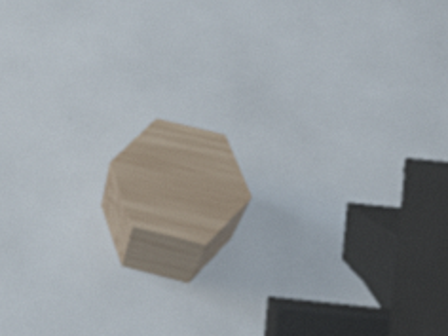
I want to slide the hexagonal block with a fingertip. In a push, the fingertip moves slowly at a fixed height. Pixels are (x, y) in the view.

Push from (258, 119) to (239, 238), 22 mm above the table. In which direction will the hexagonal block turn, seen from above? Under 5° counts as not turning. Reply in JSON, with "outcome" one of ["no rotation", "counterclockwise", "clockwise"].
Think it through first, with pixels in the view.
In the view, it goes mostly down.
The center of mass is at (172, 201). Projected to the push's height, it's at (175, 194).
The push's line passes right of the center of mass.
Pushing down, right of the center of mass, turns it clockwise.
Answer: {"outcome": "clockwise"}
